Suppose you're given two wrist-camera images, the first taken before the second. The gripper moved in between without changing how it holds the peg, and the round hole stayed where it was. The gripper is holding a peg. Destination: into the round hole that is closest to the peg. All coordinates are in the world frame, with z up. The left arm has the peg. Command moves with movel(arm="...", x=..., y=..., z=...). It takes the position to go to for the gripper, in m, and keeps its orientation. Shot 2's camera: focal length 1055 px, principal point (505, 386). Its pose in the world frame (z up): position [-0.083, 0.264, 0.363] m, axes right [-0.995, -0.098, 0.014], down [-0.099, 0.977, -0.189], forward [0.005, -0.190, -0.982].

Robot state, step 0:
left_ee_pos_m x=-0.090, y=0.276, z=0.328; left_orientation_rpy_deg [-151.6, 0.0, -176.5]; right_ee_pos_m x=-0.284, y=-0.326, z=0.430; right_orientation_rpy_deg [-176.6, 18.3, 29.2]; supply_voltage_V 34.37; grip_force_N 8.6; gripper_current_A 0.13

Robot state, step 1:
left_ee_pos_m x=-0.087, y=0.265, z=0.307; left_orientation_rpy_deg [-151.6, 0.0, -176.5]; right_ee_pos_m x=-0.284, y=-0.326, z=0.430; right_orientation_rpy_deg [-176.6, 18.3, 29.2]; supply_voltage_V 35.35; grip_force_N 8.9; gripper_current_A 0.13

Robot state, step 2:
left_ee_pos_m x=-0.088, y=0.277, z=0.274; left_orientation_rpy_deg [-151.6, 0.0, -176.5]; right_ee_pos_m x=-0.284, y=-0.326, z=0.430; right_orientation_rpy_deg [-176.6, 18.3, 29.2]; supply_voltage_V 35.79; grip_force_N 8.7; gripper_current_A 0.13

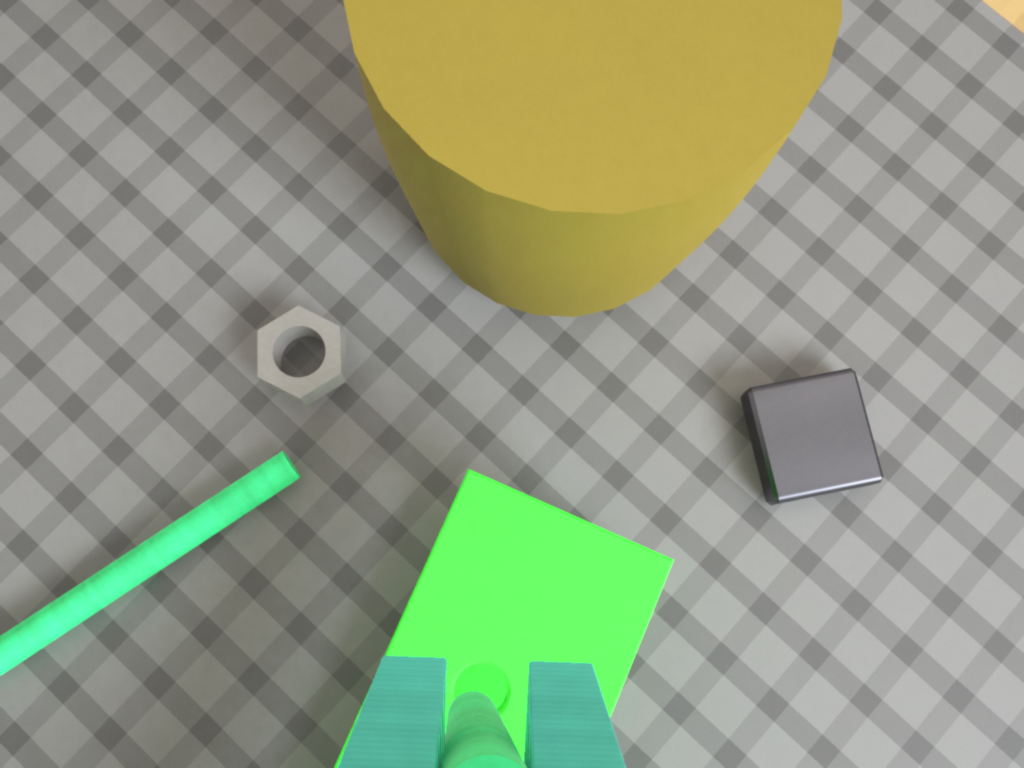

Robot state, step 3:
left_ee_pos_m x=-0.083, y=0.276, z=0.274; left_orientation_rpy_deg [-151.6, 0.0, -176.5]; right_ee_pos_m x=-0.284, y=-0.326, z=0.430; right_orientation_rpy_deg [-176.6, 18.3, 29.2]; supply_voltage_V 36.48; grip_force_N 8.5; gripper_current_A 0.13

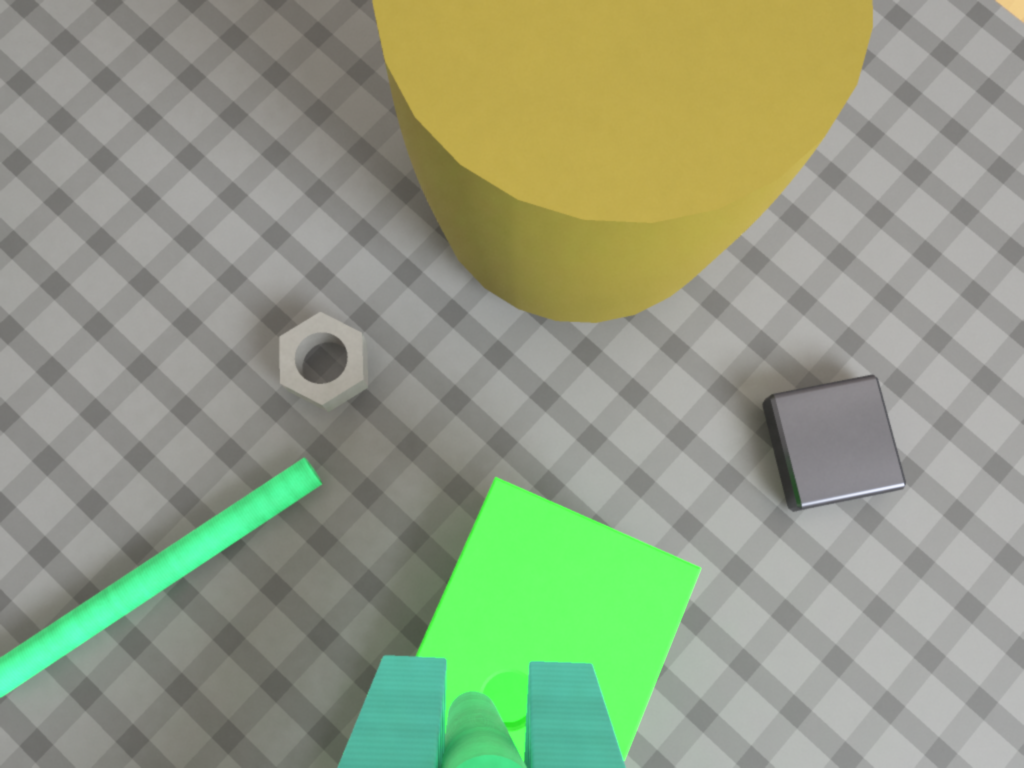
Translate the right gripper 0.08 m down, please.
movel(arm="right", x=-0.284, y=-0.326, z=0.350)

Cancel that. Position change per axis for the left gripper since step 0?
x=0.007, y=0.000, z=-0.054

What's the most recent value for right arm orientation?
[-176.6, 18.3, 29.2]
